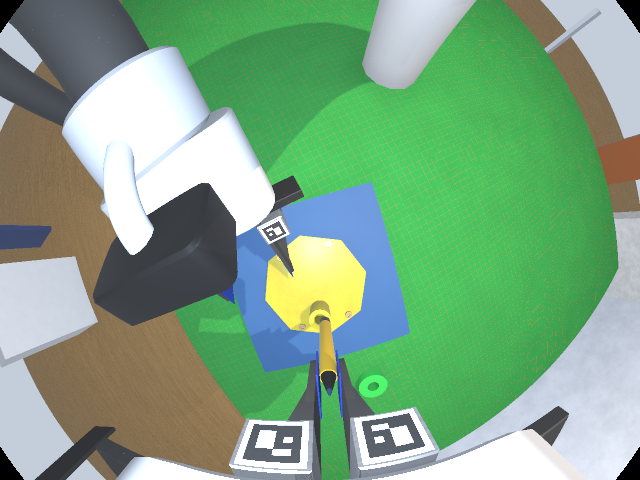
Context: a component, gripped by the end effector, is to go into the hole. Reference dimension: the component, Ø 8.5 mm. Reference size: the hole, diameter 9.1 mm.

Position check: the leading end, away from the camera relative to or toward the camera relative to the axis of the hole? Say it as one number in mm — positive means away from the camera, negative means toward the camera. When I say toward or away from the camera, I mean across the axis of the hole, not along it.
0.3

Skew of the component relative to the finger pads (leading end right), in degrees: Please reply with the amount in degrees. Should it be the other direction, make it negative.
0

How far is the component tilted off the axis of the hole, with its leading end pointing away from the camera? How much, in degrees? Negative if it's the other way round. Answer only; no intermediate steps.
3

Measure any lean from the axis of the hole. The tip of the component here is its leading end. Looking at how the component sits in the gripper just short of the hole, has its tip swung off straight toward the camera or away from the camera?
Its tip has swung 3° away from the camera.

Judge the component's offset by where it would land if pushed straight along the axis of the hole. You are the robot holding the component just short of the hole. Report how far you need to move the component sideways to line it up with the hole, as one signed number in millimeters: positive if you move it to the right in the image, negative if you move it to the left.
-3.9 mm

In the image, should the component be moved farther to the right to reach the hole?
No
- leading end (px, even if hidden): (324, 321)
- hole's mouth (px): (320, 320)
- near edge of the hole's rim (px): (319, 314)
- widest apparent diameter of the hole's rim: 11 px
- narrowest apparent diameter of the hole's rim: 10 px
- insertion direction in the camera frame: [-0.01, -0.02, 1.00]
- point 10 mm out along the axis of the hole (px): (320, 324)
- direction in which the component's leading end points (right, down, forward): [0.00, 0.04, 1.00]
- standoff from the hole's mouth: 2.5 mm
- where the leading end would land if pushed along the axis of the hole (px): (324, 320)
